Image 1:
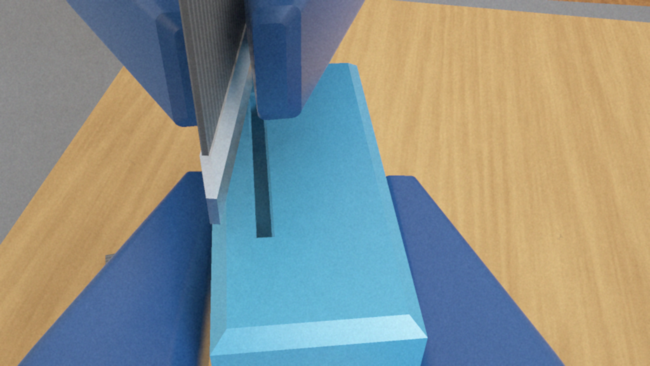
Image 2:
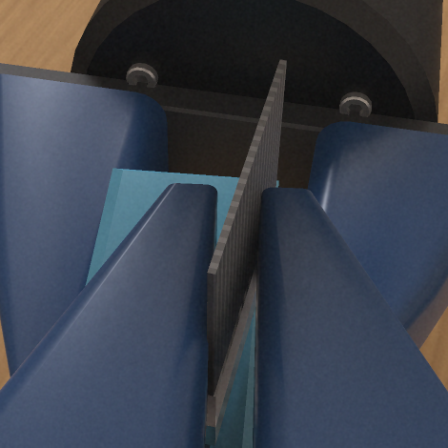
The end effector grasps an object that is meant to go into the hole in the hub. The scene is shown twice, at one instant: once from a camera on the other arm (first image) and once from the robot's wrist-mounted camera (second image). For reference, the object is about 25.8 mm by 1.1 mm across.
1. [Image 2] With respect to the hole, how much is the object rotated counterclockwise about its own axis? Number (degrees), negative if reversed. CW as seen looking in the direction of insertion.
-10

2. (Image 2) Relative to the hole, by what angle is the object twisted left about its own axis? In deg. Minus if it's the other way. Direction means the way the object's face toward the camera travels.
10

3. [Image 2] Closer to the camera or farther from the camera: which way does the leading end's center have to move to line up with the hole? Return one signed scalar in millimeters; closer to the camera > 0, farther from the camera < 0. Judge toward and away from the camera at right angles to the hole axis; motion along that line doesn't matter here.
0

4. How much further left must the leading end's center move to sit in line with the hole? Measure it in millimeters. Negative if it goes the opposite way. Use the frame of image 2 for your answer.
3

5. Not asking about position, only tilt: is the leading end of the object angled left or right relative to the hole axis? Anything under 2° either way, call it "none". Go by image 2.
none

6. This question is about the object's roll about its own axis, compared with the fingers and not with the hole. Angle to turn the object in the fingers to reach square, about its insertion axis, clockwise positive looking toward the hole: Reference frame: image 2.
-12°
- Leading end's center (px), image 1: (233, 146)
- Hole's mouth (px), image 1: (259, 156)
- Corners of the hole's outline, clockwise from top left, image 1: (249, 93), (262, 93), (272, 235), (256, 236)
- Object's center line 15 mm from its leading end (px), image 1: (222, 40)
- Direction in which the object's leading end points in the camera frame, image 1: [-0.02, 0.72, 0.70]
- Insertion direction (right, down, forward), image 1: [-0.03, 0.72, 0.70]
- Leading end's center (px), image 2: (241, 337)
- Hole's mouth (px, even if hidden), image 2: (212, 346)
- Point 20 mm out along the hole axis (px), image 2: (212, 233)
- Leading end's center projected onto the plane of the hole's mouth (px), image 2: (240, 347)
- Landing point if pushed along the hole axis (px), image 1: (234, 158)
